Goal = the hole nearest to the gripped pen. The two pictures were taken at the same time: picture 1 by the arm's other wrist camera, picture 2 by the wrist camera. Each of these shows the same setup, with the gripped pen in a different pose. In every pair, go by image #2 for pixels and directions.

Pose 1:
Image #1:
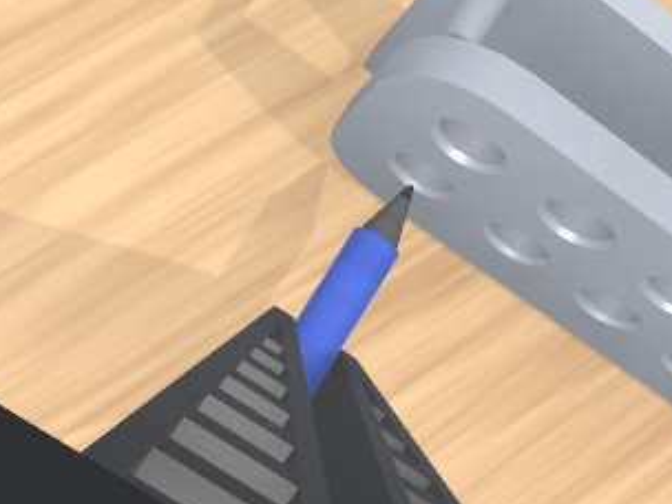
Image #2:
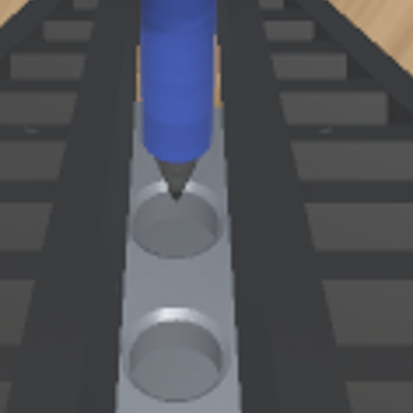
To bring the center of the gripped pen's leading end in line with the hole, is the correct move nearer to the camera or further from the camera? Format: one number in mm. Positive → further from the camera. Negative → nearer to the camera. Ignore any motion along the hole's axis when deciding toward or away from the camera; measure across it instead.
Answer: -2
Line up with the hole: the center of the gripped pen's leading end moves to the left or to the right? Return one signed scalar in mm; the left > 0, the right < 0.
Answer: 0
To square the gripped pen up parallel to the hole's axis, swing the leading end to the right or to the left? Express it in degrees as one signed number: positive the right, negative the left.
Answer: 0
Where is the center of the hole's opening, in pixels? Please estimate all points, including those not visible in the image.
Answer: (176, 218)
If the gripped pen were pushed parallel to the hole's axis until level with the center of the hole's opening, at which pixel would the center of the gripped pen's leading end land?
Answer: (176, 204)
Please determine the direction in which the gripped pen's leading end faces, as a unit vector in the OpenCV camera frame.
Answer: [-0.01, 0.75, 0.66]

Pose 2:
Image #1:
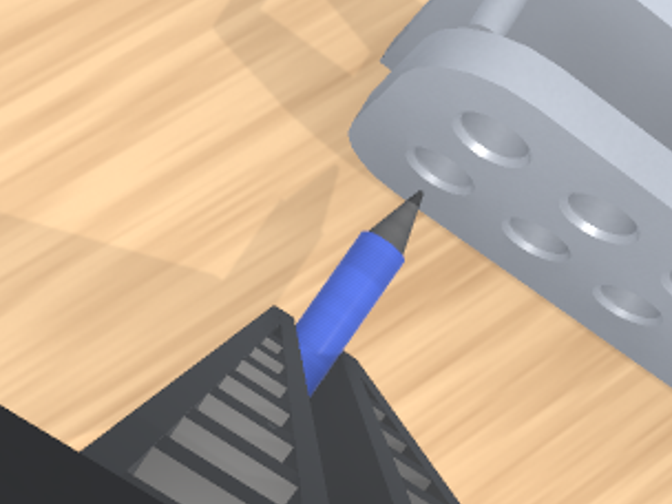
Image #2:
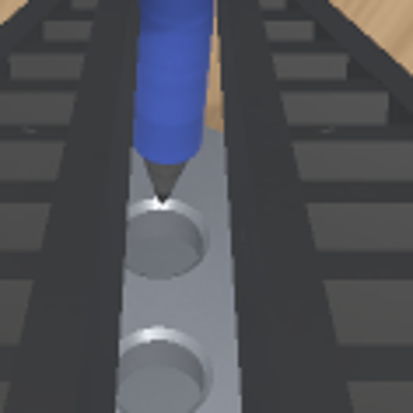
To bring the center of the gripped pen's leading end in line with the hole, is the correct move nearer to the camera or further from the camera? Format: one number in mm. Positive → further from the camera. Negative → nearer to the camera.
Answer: -3
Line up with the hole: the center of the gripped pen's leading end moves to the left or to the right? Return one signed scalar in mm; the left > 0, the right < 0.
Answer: 0
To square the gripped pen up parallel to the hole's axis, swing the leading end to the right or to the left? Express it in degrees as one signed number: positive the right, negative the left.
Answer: +3
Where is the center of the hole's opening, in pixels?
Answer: (159, 237)
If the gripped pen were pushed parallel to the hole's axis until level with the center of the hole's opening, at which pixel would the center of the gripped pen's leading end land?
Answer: (162, 219)
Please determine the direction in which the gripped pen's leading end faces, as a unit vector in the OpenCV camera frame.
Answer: [-0.06, 0.77, 0.64]

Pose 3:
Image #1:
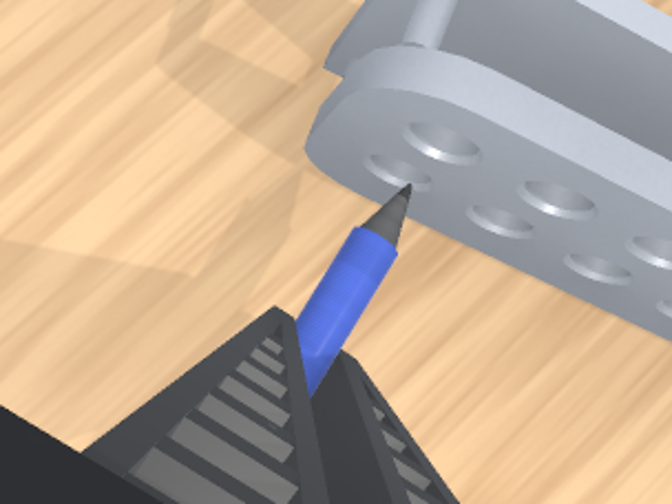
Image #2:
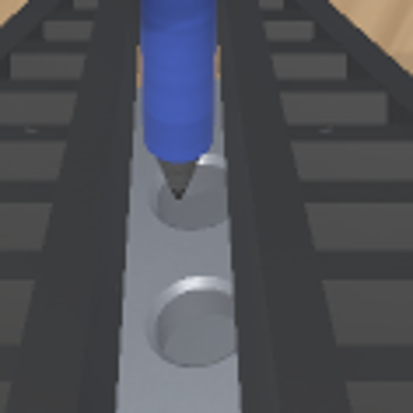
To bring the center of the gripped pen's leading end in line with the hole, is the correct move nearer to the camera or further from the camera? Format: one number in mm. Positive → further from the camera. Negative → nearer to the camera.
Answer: +2
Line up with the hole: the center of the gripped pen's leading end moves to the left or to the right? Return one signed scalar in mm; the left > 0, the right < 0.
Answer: -2
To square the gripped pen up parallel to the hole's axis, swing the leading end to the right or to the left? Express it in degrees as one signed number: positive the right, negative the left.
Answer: +10
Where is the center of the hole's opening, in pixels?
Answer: (197, 191)
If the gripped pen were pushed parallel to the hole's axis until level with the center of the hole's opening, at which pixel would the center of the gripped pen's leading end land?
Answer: (180, 205)
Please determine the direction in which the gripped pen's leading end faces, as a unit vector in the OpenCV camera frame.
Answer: [0.00, 0.75, 0.66]

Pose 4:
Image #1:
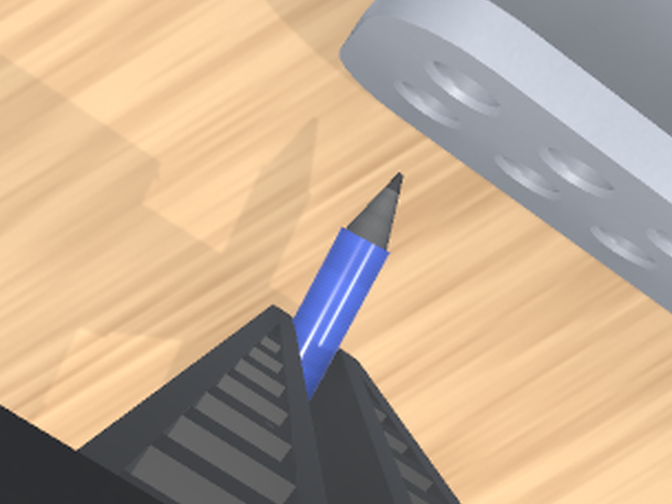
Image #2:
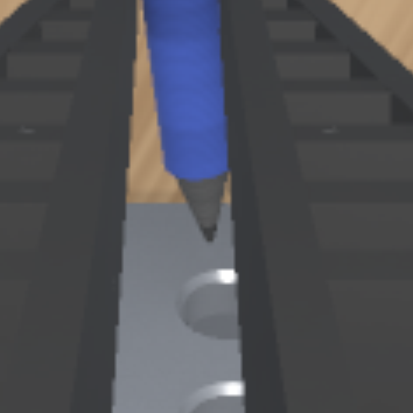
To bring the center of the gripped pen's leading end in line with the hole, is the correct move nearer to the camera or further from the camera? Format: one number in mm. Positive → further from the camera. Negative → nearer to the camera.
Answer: +2
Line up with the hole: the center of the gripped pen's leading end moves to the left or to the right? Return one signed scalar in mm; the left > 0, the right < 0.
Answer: -2
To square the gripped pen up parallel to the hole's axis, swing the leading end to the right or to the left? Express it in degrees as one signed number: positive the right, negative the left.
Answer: -7
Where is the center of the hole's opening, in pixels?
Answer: (226, 303)
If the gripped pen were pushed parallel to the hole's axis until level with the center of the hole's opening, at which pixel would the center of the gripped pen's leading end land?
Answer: (209, 311)
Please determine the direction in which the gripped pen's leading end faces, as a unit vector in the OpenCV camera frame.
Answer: [0.11, 0.90, 0.42]

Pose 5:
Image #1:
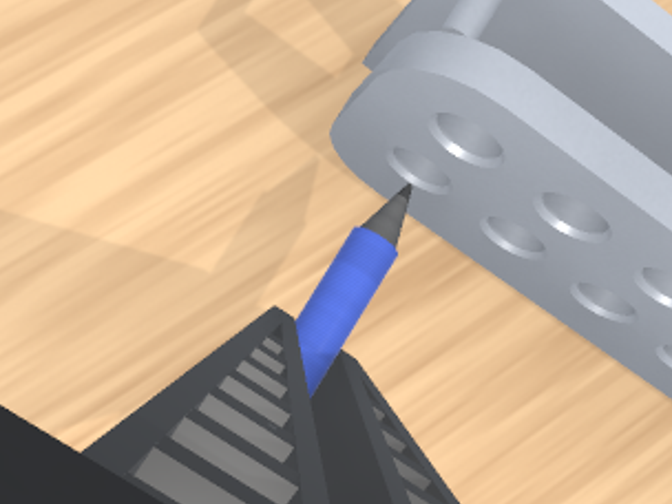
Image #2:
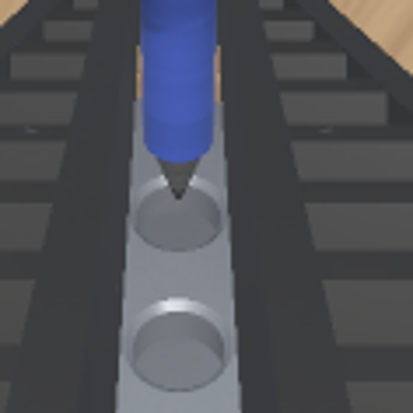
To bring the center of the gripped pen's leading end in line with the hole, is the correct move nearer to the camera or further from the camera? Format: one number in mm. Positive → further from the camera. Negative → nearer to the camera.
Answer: 0
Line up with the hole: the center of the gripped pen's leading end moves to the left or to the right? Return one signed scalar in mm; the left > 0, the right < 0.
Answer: 0
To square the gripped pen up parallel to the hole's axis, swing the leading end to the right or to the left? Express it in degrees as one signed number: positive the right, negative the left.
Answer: 0
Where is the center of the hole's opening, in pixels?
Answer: (178, 211)
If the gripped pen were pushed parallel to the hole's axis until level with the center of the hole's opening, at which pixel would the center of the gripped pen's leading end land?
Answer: (178, 211)
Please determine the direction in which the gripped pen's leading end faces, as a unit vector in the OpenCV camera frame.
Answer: [0.00, 0.75, 0.66]

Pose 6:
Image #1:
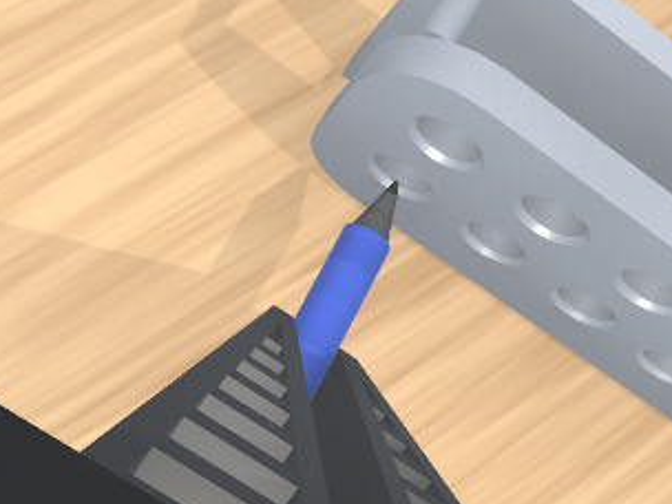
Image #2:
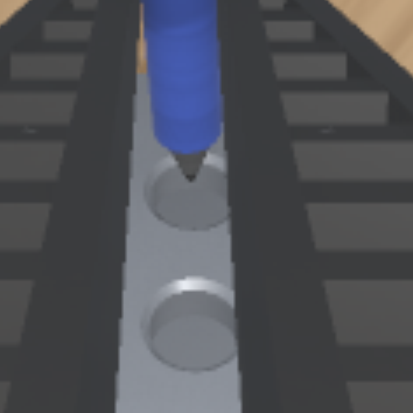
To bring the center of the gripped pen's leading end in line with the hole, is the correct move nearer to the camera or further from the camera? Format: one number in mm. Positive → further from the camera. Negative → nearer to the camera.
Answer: -1
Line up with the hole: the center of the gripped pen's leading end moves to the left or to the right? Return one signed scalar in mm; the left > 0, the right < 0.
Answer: 0
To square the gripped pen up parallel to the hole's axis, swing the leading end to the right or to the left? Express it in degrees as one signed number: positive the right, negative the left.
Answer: -3
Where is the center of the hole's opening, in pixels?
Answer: (193, 189)
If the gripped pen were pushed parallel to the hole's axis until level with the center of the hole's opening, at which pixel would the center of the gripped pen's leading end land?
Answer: (191, 180)
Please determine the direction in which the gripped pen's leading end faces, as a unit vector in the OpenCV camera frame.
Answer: [0.05, 0.69, 0.73]
